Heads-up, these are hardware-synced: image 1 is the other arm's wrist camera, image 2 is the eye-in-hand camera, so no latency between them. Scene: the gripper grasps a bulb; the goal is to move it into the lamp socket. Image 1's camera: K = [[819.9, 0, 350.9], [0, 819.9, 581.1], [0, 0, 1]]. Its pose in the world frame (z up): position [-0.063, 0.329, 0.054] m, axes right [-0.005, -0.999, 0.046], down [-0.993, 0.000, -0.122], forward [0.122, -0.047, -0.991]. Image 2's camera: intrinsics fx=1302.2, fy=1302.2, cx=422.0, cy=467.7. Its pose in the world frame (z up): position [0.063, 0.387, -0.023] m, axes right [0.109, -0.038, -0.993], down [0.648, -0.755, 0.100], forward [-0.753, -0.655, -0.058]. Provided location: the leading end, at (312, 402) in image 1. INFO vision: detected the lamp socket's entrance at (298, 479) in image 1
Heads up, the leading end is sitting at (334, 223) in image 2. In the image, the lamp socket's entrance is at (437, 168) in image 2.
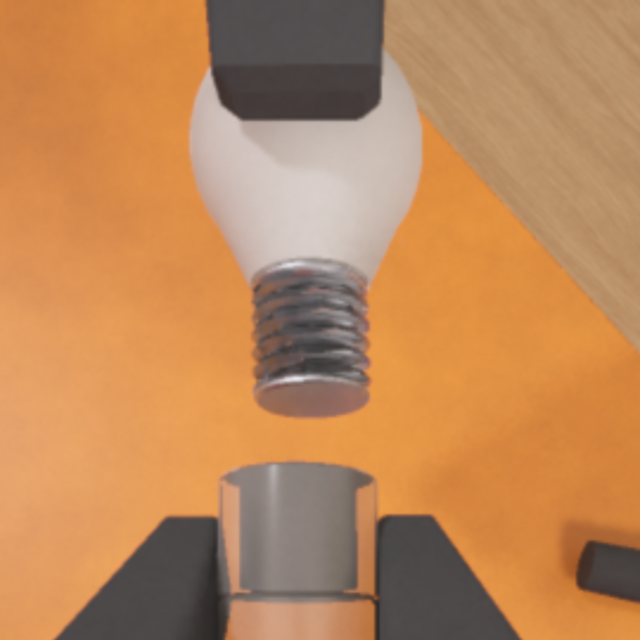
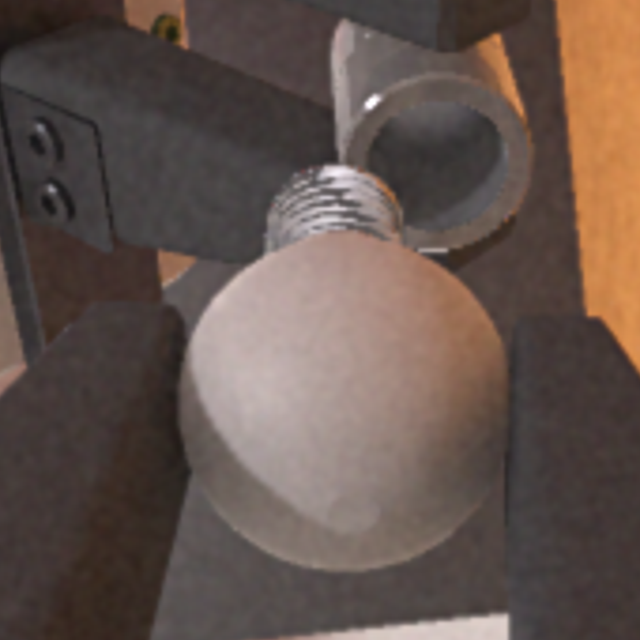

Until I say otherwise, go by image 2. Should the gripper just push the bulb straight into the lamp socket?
Not yet. Move the bulb 9.5 mm right and 1.0 mm towards the camera. Then slide it straight in.
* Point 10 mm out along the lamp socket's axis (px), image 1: (298, 391)
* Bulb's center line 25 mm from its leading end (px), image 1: (307, 164)
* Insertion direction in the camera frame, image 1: [0.00, 1.00, -0.10]
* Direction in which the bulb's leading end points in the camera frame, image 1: [0.03, 1.00, -0.10]
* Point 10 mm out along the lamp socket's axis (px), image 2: (448, 225)
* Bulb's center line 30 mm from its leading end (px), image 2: (348, 437)
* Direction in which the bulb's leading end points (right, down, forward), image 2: [-0.08, -0.63, 0.77]
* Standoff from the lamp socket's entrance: 5.7 mm
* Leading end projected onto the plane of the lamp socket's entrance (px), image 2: (332, 191)
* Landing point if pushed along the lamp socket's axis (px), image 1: (312, 458)
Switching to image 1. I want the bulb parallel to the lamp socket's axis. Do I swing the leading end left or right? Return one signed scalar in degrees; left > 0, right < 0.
1.2
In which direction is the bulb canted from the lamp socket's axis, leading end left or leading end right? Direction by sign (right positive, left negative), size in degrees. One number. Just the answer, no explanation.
1.2
